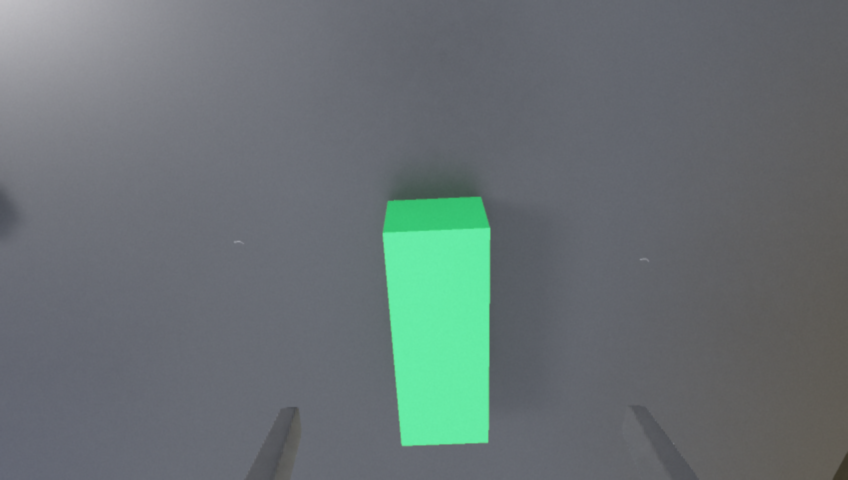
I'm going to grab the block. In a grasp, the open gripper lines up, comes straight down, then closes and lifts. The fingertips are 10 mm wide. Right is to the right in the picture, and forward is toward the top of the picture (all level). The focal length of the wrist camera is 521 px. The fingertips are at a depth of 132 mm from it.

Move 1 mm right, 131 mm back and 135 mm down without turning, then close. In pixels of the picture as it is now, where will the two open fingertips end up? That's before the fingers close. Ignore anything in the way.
(371, 416) and (509, 415)

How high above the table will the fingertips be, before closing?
11 mm

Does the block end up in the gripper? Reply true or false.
false
